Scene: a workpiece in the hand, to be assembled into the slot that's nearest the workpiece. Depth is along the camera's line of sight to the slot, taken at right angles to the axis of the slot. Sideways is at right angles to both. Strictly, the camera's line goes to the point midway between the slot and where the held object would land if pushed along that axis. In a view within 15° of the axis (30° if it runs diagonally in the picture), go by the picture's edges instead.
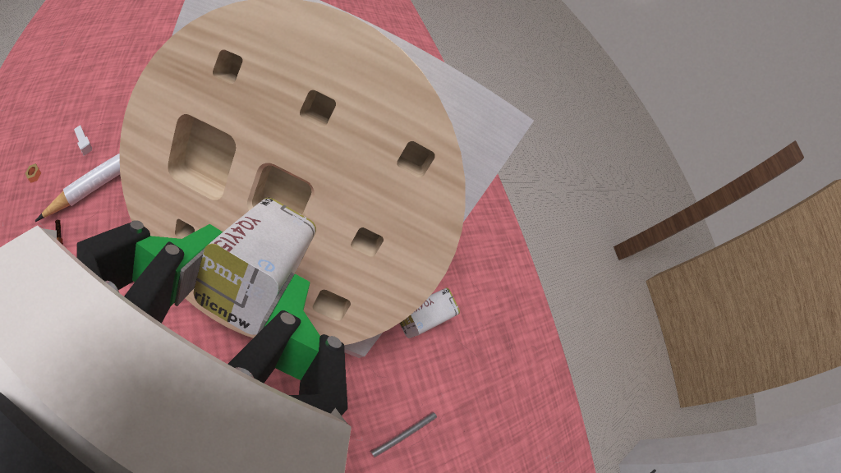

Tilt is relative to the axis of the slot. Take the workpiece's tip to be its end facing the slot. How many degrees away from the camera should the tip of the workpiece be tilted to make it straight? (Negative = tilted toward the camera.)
-5.2°

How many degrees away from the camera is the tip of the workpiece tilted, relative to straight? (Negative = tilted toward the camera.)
5.2°

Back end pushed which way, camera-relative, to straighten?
Away from the camera.

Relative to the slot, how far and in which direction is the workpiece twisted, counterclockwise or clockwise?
It's twisted 2.1° clockwise.

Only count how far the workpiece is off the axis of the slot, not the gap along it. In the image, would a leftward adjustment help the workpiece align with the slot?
Yes

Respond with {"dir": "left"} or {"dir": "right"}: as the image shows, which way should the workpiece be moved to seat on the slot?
{"dir": "left"}

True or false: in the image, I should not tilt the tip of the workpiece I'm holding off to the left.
False
